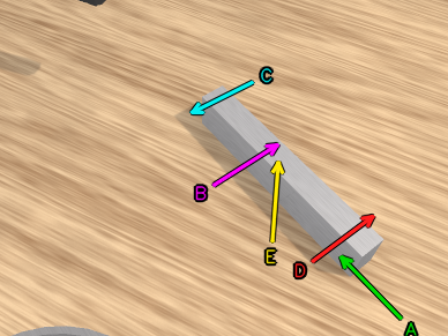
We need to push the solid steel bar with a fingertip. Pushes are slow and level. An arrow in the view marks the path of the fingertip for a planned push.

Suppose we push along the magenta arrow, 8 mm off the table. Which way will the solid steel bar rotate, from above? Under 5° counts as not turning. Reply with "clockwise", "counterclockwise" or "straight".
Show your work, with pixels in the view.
The push goes from (214, 184) to (277, 145).
In the view, it goes mostly right.
The center of mass is at (281, 173). Projected to the push's height, it's at (279, 178).
The push's line passes above the center of mass.
Pushing right, above the center of mass, turns it clockwise.
Answer: clockwise
